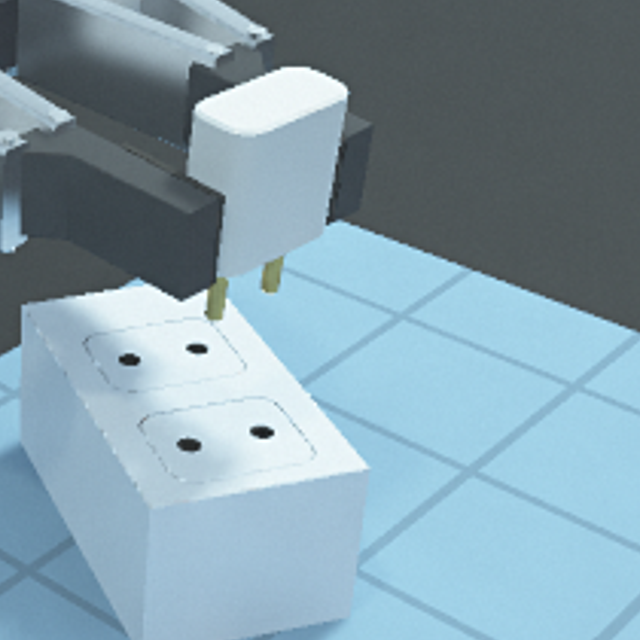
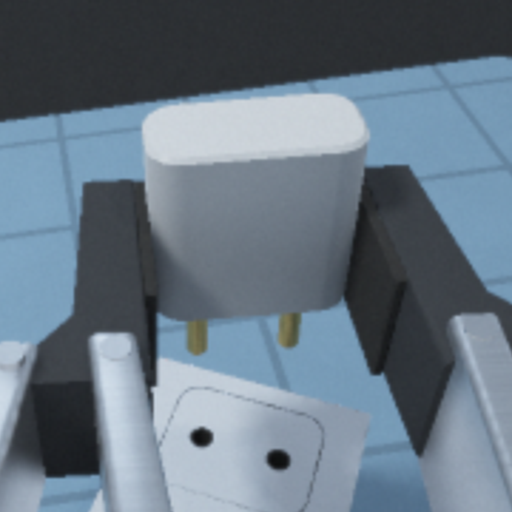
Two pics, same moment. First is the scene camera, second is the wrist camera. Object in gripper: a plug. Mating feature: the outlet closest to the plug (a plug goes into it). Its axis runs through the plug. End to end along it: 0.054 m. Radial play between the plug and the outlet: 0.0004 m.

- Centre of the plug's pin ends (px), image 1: (241, 303)
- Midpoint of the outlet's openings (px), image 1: (225, 438)
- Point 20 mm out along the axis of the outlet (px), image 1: (231, 369)
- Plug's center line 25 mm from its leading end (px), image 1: (255, 211)
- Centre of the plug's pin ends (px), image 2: (242, 345)
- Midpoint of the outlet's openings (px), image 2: (239, 448)
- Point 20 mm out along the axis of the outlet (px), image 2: (243, 399)
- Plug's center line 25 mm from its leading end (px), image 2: (246, 255)
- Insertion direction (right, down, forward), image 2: [0.06, 0.69, 0.72]
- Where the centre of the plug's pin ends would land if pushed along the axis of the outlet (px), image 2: (234, 446)
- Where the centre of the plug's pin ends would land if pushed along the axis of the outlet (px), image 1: (230, 438)
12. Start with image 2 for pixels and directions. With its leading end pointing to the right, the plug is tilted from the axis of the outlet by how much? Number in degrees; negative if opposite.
1
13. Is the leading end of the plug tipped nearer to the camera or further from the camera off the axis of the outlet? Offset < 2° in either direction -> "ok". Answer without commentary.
Nearer
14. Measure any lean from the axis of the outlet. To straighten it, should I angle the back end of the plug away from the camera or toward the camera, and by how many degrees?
Toward the camera, 4 degrees
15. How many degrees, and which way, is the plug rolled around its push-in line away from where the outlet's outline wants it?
24° counterclockwise.
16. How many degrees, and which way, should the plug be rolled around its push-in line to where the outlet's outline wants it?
24° clockwise.
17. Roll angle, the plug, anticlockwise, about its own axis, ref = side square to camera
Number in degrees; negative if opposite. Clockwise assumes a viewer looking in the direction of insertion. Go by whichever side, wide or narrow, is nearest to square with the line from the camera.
11
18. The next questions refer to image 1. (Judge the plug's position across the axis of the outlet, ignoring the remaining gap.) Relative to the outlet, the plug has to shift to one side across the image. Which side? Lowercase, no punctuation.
left
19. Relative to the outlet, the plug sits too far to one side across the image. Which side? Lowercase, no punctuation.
right
